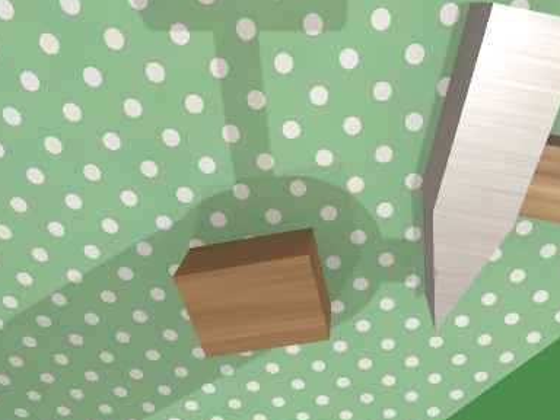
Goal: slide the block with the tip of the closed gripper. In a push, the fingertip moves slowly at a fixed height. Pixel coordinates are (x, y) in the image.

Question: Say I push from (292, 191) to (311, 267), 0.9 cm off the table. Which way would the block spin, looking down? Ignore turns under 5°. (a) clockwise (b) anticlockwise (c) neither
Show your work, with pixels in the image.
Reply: In the image, it goes mostly down.
The center of mass is at (258, 293). Projected to the push's height, it's at (260, 288).
The push's line passes right of the center of mass.
Pushing down, right of the center of mass, turns it clockwise.
Answer: a
